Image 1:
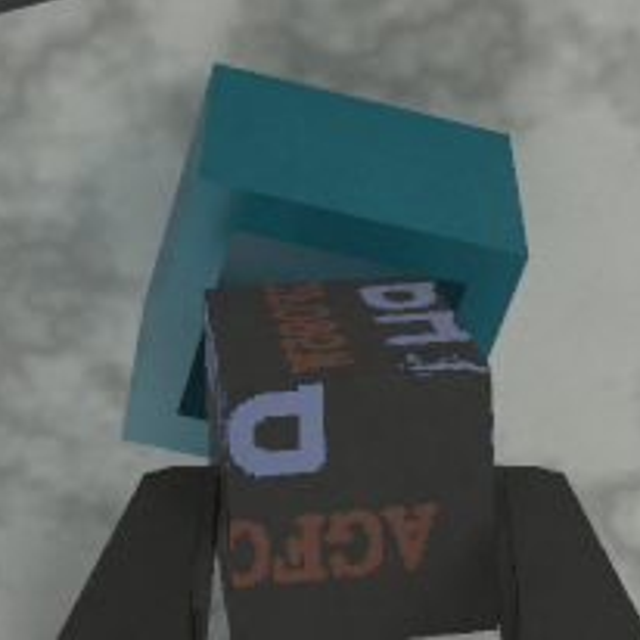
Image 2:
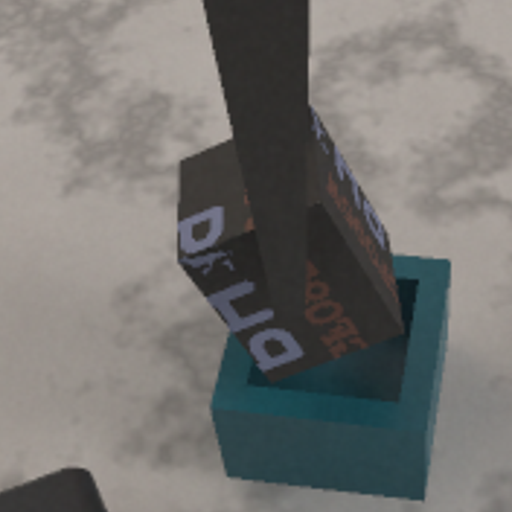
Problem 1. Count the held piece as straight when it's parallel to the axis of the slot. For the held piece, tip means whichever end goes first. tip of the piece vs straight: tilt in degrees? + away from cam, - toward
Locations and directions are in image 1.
+22°
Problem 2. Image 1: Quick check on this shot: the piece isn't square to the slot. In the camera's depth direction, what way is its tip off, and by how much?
Away from the camera, 22°
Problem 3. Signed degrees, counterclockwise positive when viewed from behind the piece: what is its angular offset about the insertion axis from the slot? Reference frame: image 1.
+16
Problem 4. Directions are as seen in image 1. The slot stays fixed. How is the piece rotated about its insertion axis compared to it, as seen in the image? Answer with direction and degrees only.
counterclockwise 16 degrees
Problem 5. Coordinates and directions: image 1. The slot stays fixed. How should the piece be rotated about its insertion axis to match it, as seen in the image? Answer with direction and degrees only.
clockwise 16 degrees
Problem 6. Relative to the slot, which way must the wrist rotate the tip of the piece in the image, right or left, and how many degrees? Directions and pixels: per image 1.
Right, 8 degrees
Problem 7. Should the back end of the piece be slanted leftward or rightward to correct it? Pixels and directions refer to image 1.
It should be slanted leftward.
